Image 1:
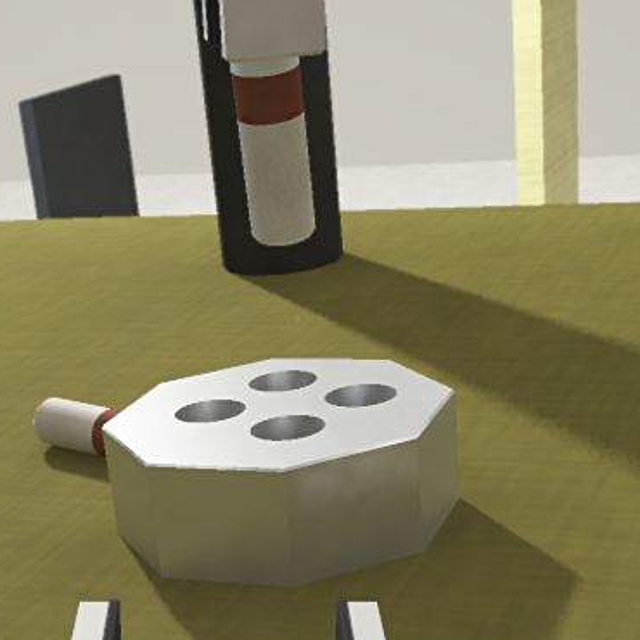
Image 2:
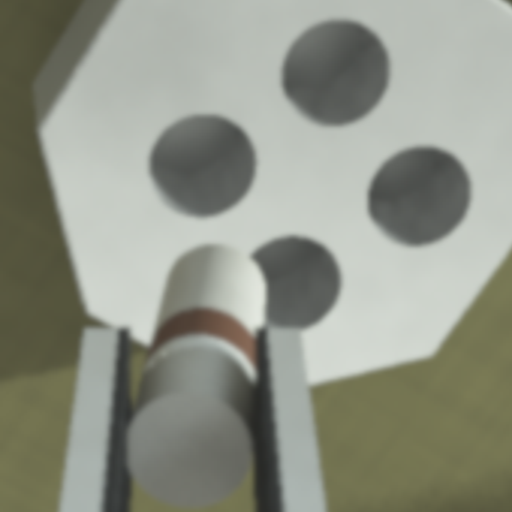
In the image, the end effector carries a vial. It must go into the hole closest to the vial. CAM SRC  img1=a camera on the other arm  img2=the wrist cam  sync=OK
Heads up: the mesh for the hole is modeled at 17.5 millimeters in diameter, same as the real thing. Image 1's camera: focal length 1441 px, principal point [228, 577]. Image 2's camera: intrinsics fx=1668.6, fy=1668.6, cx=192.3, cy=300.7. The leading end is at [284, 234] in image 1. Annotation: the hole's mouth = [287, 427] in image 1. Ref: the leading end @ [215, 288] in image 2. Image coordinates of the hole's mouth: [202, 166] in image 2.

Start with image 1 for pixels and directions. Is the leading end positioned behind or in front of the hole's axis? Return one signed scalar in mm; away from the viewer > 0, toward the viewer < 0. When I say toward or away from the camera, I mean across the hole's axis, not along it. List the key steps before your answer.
Image 1: leading end at [284, 234], hole at [287, 427]
Image 2: leading end at [215, 288], hole at [202, 166]
Let g be the gap along the axis, d the offset away from image 1's camera, and s the offset to the right in image 1
s ≈ 3.3 mm
In image 1 it looks 40.9 mm out along the axis: 0.95 g + 0.32 d = 40.9
In image 2 it looks -4.3 mm across the axis (right is positive): 0.86 d - 0.51 s = -4.3
Solving: g = 44.1 mm, d = -3.0 mm
Answer: -3.0
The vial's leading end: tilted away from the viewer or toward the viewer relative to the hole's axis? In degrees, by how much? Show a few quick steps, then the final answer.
If it were straight, the vial would be seen about 79° from end-on
It's seen about 68° from end-on
Its tail end leans 79 - 68 = 11° toward the viewer, so its leading end points away from the viewer
Answer: away, 11°
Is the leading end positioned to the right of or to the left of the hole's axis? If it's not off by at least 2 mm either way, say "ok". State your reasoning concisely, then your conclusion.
Leading end at [284, 234], hole at [287, 427]
Gap along the axis ≈ 44.3 mm
Pushed straight in, it lands at [302, 430]
Its miss has a component of 14.7 px to the right
Scale that way ≈ 4.41 px/mm
Offset = 14.7 / 4.41 = 3.3 mm
Answer: right
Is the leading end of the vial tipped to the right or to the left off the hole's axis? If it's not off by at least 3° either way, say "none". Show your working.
Leading end at [284, 234]
30 mm back along its center line: [268, 93]
If it were straight, that would be at [270, 87]
The difference has a component of 2.7 px to the left
At about 4.94 px/mm, that's 2.7 / 4.94 = 0.5 mm
Its tail end leans asin(0.5 / 30) = 1° that way, so its leading end points to the right
Answer: none
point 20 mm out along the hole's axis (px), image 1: [279, 342]
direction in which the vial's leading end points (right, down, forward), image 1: [0.13, 0.81, 0.58]
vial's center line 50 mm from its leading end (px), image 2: [189, 443]
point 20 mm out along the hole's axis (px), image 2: [218, 208]
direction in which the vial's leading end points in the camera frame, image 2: [0.07, -0.34, 0.94]
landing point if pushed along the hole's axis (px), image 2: [180, 183]
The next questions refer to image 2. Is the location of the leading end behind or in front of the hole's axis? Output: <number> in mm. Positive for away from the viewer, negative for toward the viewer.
1.5
